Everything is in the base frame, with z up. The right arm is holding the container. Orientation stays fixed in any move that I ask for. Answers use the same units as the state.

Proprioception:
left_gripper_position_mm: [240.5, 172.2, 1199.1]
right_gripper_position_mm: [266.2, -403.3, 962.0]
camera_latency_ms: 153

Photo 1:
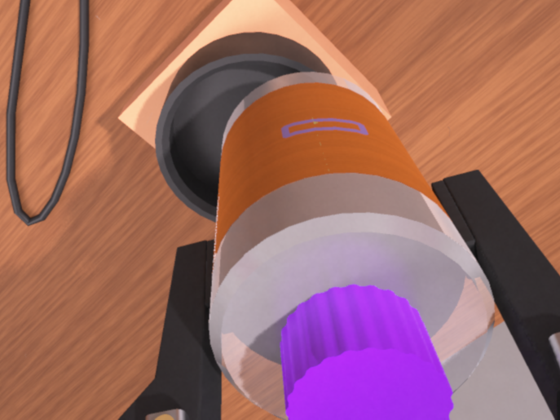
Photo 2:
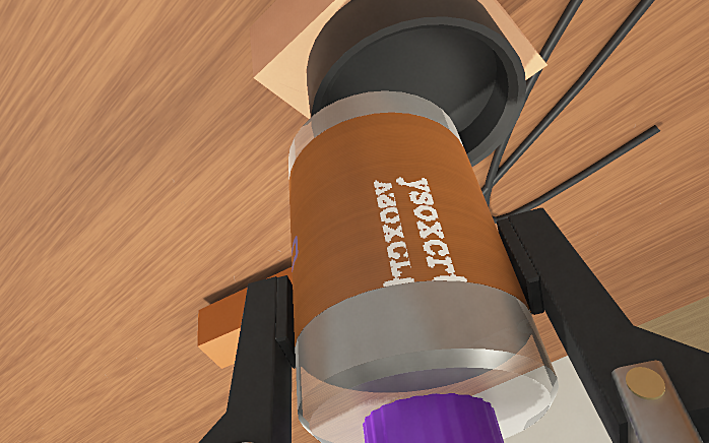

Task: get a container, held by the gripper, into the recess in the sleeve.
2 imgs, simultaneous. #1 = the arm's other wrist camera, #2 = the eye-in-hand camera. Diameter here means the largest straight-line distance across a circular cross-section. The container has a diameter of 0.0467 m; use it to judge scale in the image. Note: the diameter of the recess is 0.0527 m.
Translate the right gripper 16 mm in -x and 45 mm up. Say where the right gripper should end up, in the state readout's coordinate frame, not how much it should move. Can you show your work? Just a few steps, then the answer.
Now at [266.2, -403.3, 962.0]
Move by [-16.0, 0.0, 45.0]
x: 266.2 - 16.0 = 250.2
y: -403.3 + 0.0 = -403.3
z: 962.0 + 45.0 = 1007.0
Answer: [250.2, -403.3, 1007.0]
